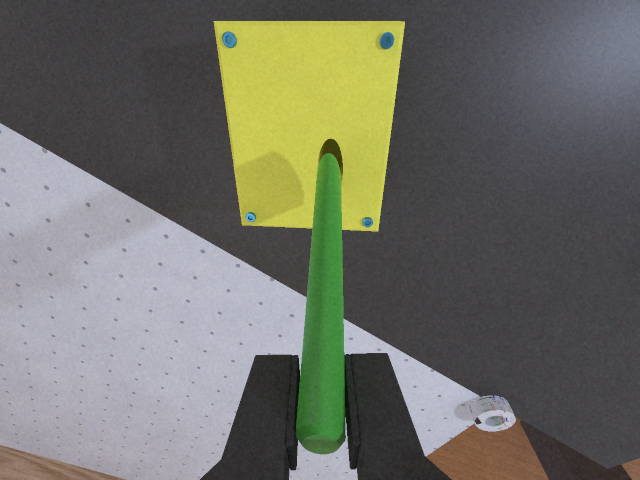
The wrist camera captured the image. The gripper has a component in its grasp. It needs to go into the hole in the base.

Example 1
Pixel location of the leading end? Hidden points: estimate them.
[328, 182]

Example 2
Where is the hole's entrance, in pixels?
[329, 173]

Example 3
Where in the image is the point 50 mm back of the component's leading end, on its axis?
[325, 300]

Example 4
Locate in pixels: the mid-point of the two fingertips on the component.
[321, 368]

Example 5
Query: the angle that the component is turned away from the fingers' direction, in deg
15 degrees

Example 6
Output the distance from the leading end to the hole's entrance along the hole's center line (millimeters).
13.8 mm

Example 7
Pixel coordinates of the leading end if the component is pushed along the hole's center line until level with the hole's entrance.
[330, 171]

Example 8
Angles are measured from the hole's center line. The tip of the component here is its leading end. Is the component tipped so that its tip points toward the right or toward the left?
Its tip points toward the left.

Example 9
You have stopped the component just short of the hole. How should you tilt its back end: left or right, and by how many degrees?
Left, 4°

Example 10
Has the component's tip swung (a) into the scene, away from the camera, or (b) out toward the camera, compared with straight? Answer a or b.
b

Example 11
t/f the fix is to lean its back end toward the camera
true

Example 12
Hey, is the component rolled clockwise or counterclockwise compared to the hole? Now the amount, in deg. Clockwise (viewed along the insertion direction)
counterclockwise, 1 degree
